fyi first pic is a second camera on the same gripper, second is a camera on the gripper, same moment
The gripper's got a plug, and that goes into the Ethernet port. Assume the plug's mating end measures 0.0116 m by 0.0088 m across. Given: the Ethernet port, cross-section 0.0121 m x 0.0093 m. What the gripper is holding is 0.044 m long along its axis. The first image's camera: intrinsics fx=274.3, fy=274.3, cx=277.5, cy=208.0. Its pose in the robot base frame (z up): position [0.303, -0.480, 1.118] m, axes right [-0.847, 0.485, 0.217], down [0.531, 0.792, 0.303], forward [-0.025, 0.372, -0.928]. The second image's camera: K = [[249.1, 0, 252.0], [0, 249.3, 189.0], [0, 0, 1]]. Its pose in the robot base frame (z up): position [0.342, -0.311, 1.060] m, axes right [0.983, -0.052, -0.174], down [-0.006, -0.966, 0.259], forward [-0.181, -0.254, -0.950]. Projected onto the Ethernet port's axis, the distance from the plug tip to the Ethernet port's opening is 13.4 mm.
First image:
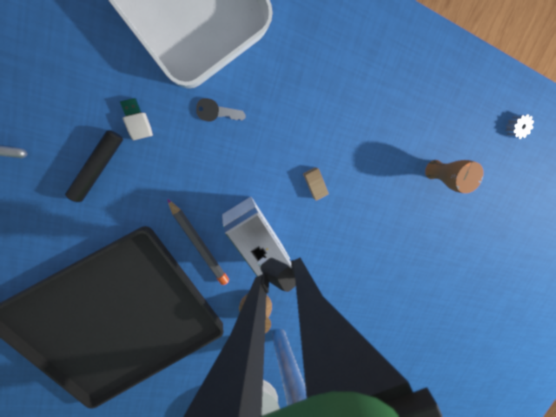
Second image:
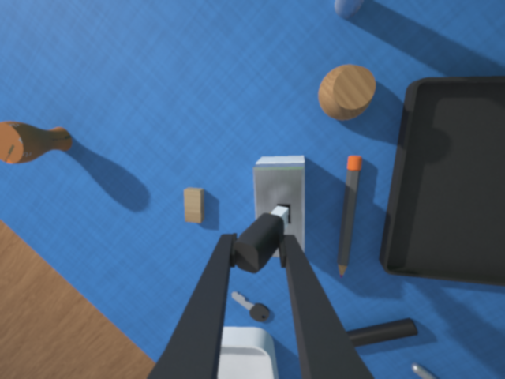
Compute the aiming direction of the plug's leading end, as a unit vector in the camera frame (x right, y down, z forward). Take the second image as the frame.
[0.48, -0.35, 0.81]
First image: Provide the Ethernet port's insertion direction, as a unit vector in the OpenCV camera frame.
[-0.22, -0.30, 0.93]
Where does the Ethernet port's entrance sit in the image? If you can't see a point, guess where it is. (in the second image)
[284, 213]
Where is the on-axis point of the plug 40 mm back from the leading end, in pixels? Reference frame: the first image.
[285, 277]
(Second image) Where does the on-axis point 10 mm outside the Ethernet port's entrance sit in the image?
[283, 219]
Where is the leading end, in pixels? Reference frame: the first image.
[263, 265]
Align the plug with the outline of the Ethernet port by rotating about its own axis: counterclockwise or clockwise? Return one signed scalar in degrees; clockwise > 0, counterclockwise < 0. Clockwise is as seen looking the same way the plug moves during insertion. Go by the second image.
-3
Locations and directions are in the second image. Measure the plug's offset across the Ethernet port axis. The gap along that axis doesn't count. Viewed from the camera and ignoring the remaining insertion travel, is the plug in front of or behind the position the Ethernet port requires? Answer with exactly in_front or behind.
in_front
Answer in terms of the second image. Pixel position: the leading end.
[283, 215]
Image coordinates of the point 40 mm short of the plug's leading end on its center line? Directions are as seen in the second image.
[250, 252]
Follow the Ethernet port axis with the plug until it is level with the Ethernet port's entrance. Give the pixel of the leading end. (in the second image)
[284, 208]
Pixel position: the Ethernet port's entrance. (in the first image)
[258, 254]
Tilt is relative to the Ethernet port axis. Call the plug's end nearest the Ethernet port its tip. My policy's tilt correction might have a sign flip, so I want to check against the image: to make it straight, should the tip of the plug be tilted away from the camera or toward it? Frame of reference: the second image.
The tip should be tilted away from the camera.
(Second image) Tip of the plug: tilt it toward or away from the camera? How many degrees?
Away, 10°
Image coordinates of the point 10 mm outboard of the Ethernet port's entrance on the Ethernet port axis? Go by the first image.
[260, 259]
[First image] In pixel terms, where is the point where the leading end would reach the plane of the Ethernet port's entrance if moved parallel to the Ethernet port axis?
[260, 257]
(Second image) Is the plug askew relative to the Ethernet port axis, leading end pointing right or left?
right
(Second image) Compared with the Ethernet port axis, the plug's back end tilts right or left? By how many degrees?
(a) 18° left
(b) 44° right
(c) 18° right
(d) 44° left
a
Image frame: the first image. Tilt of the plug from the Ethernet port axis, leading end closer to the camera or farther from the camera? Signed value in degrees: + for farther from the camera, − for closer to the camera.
11
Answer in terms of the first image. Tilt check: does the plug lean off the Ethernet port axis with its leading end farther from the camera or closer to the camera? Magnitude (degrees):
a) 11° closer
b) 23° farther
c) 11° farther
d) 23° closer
c
